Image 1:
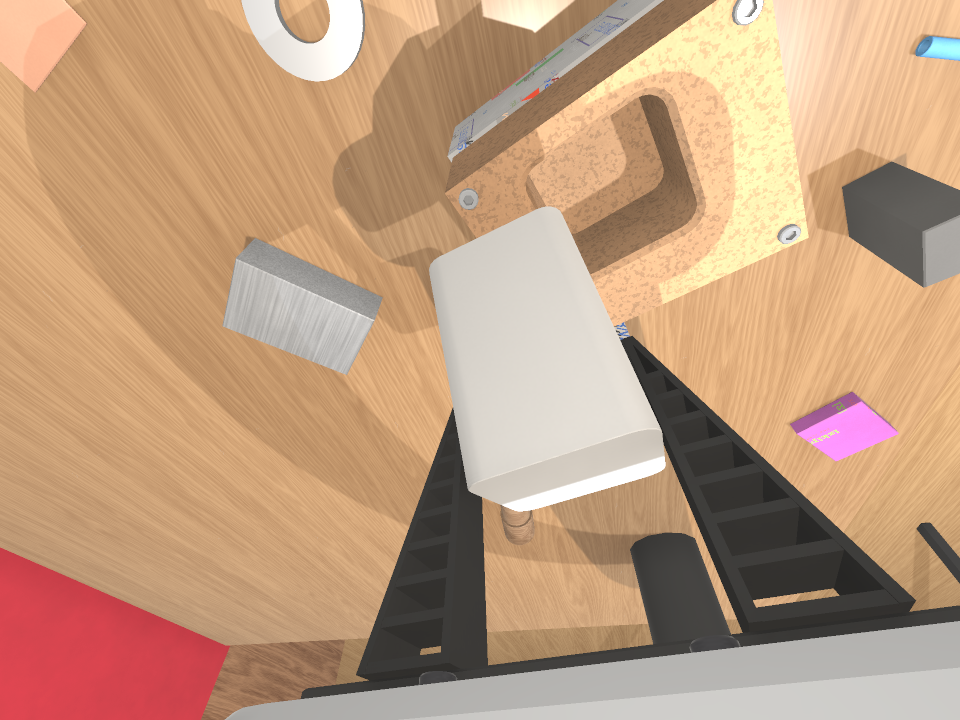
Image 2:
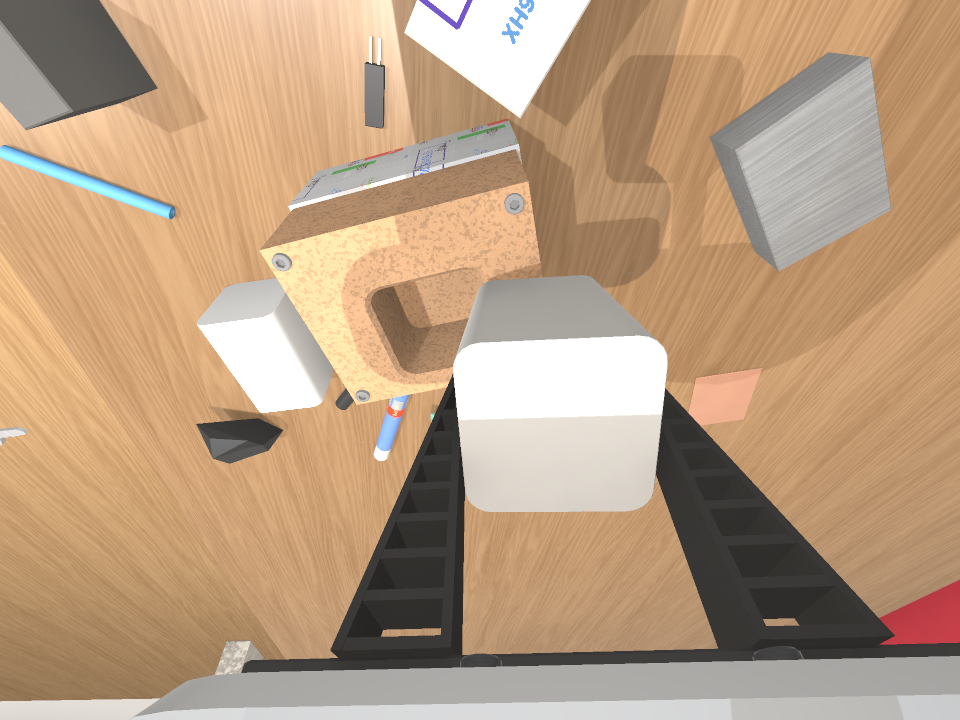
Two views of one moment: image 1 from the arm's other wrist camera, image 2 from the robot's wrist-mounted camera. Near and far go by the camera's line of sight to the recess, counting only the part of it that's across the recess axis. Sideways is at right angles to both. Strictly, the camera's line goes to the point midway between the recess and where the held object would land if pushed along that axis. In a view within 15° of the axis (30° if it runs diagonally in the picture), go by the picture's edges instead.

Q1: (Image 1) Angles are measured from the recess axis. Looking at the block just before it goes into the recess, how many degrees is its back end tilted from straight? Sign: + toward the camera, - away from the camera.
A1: -19°
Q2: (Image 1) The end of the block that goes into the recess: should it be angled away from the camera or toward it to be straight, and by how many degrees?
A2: Away from the camera, 19°
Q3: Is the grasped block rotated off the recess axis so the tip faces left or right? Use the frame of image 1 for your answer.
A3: Left
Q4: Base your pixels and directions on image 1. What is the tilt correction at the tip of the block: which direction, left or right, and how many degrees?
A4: Right, 5°
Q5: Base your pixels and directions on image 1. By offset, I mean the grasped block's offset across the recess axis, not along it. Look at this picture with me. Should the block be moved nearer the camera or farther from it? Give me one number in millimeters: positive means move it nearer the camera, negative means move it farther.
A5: +6 mm
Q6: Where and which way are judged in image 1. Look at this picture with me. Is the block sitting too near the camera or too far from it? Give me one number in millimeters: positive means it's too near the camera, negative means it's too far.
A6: -6 mm
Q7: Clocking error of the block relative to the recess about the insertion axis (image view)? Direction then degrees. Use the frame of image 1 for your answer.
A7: CW 9 deg
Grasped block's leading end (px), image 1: (510, 277)
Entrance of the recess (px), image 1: (613, 200)
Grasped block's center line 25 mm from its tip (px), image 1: (530, 339)
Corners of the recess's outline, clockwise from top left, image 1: (517, 179), (661, 83), (704, 219), (578, 284)
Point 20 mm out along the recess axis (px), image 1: (629, 226)
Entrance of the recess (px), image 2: (438, 329)
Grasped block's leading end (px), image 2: (537, 336)
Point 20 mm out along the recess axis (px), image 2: (436, 362)
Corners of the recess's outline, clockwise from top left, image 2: (364, 295), (480, 268), (503, 359), (405, 379)
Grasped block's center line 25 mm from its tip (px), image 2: (543, 361)
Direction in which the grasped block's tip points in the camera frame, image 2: [0.07, -0.38, 0.92]
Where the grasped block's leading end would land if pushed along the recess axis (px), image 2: (532, 313)
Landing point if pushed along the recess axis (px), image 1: (509, 255)
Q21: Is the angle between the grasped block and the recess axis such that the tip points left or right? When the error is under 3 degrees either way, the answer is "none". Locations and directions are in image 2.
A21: Right
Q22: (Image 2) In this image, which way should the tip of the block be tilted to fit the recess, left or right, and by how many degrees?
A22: Left, 4 degrees
